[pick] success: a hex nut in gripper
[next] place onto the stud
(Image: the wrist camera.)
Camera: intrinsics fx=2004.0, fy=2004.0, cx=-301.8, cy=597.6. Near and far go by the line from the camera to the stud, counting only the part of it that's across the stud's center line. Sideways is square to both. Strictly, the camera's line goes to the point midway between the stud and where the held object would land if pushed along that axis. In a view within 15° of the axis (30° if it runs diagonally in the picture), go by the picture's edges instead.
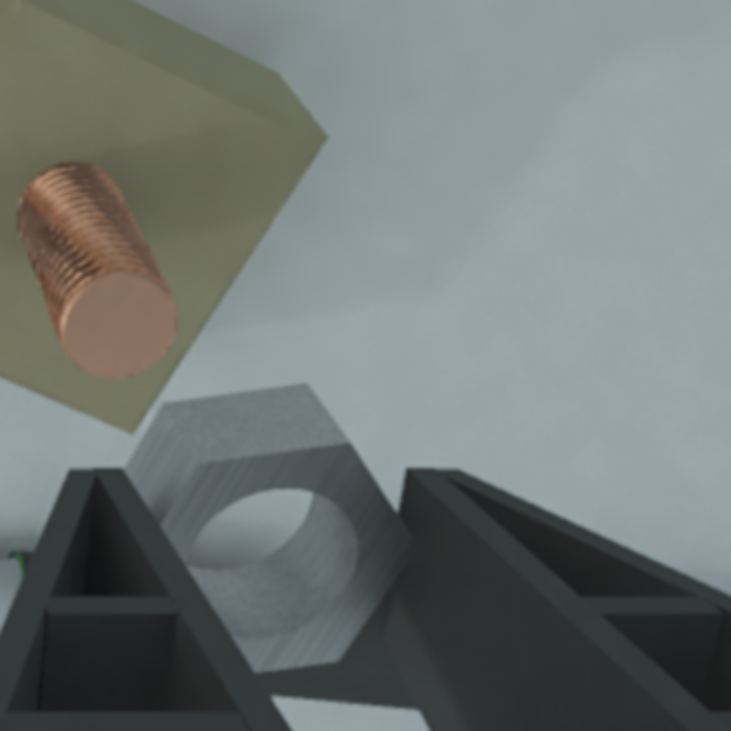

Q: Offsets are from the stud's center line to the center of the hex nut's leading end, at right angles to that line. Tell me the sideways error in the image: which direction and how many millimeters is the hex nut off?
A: Right, 2.2 mm
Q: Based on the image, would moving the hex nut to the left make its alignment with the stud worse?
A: No
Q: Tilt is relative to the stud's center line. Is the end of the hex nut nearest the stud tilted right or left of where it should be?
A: left
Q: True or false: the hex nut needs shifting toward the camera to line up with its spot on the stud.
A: False
